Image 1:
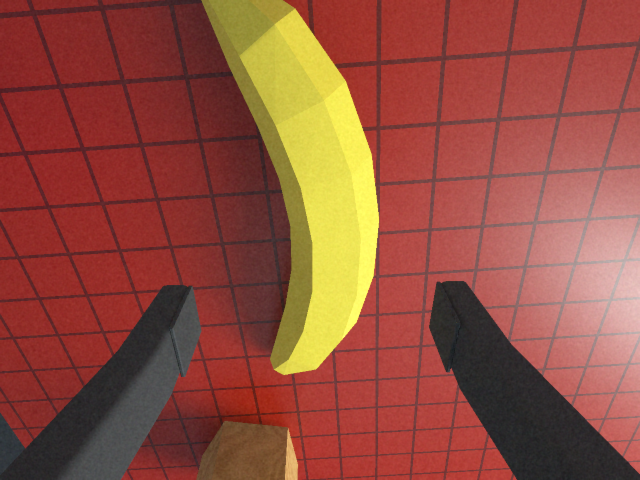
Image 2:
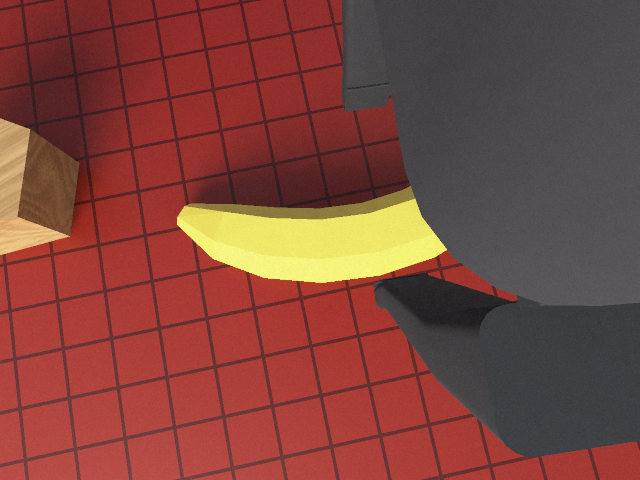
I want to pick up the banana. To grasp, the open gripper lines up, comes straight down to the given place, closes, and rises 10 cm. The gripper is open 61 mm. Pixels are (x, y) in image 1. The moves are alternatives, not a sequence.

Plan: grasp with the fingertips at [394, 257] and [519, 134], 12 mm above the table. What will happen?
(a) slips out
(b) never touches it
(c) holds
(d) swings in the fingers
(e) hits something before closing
e

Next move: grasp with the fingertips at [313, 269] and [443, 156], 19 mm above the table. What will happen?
A finger hits the banana on the way in.

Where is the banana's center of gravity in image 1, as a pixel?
[314, 223]
